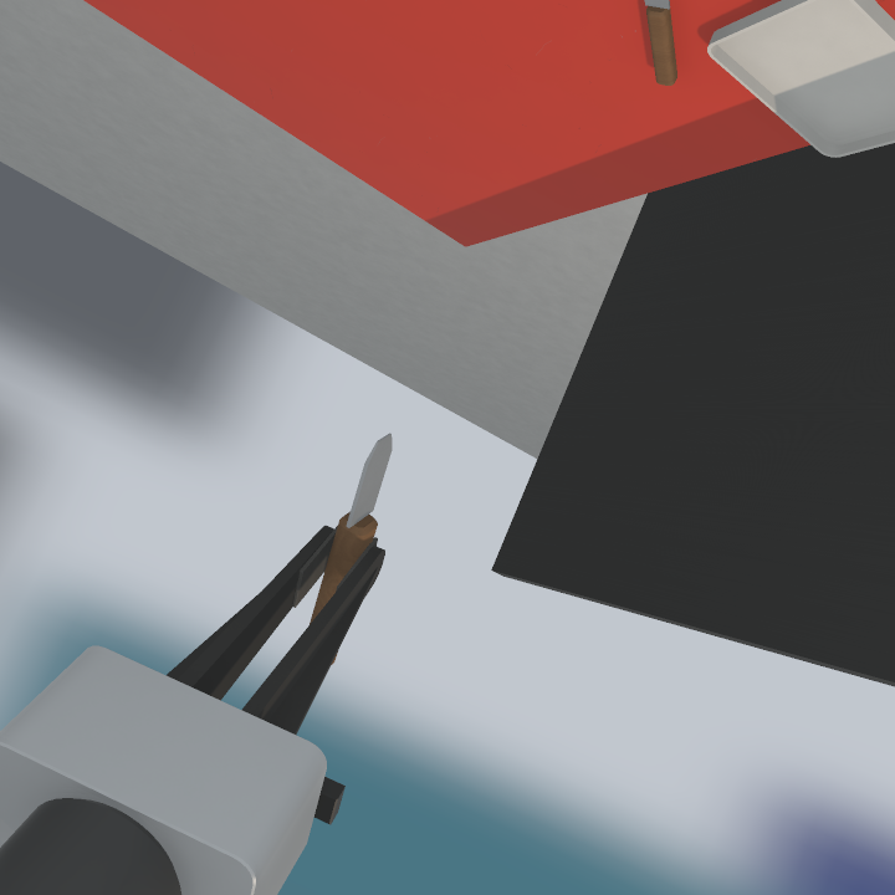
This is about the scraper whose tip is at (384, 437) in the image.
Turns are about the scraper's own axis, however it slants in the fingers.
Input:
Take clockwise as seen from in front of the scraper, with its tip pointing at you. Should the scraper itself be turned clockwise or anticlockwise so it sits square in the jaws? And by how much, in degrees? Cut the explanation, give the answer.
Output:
anticlockwise, 11°
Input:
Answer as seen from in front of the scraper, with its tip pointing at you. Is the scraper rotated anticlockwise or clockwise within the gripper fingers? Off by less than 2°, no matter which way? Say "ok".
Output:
clockwise
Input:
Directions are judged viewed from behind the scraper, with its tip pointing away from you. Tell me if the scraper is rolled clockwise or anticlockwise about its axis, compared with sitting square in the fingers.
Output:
anticlockwise
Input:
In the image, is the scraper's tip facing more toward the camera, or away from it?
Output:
toward
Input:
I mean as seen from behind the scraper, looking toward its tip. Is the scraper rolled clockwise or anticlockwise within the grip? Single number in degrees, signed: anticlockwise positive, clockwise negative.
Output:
11
